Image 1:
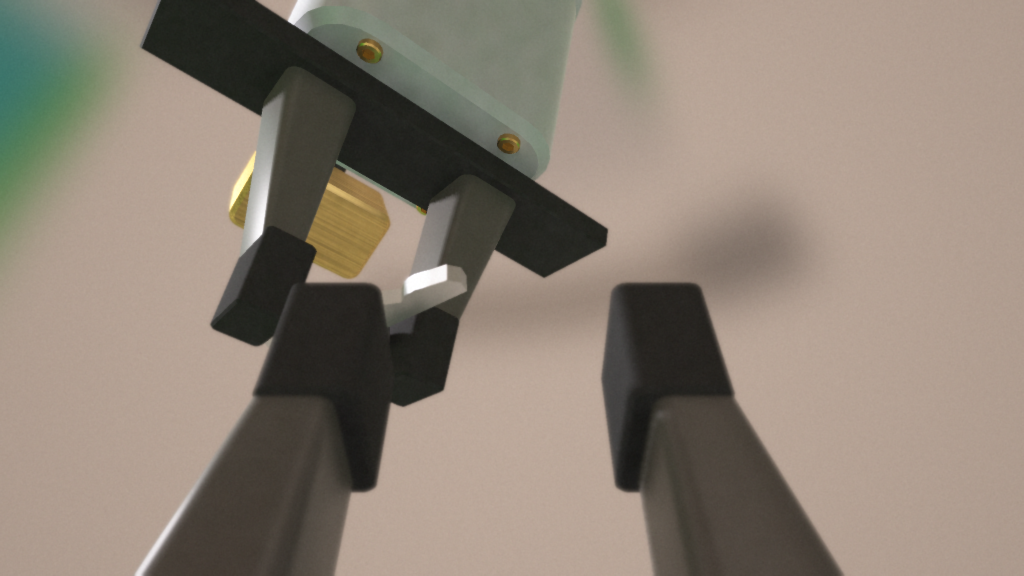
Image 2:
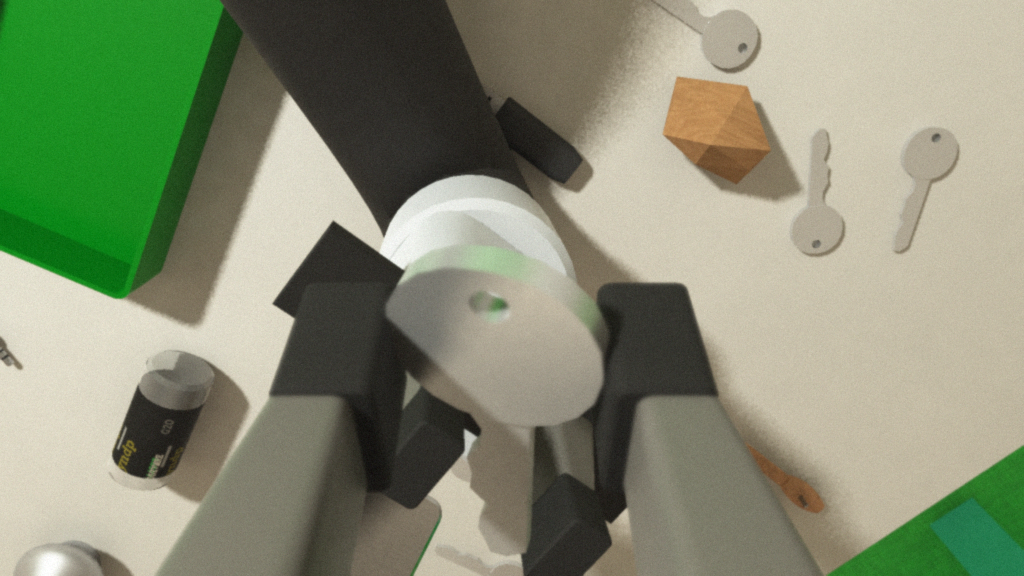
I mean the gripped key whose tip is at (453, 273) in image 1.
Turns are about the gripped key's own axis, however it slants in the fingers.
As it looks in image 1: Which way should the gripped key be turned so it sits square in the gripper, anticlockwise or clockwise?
Clockwise
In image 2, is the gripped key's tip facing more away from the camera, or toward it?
Away
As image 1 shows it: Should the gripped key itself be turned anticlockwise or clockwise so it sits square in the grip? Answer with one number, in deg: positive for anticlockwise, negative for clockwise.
-17
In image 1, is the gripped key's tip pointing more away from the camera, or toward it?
Toward
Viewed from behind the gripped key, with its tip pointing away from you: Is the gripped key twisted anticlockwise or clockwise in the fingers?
Clockwise
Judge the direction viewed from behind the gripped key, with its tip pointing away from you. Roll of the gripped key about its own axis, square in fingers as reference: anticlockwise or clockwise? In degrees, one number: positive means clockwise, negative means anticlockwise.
+17
